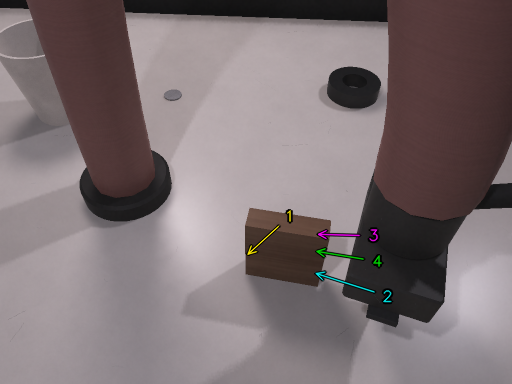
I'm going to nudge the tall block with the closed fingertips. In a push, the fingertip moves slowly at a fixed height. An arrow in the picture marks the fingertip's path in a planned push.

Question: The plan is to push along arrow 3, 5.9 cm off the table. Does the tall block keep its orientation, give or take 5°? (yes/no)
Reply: yes

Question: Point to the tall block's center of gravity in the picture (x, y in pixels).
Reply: [285, 249]
